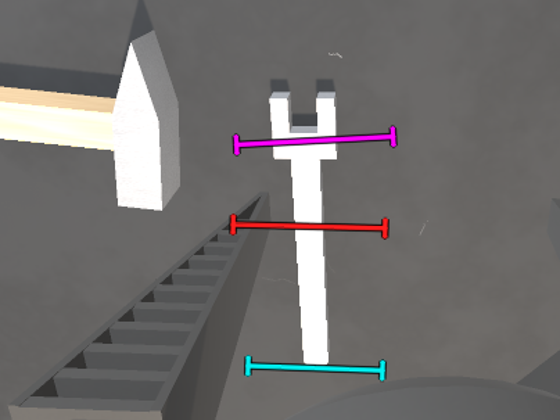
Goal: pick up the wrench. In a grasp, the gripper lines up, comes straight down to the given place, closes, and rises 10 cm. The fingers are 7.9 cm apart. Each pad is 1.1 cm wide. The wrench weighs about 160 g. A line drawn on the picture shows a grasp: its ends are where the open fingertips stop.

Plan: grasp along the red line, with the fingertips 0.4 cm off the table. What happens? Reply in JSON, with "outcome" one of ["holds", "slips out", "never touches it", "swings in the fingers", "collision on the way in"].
{"outcome": "holds"}
